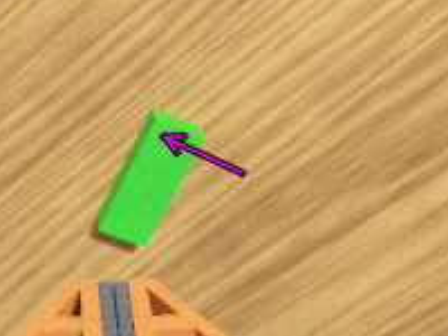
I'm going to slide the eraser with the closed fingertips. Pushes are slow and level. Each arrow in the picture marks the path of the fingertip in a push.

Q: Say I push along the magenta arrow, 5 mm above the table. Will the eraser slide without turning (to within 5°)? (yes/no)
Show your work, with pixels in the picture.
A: The push goes from [242, 173] to [164, 137].
In the picture, it goes mostly left.
The center of mass is at [148, 178].
The push's line passes above the center of mass.
Pushing left, above the center of mass, turns it counterclockwise.
Answer: no
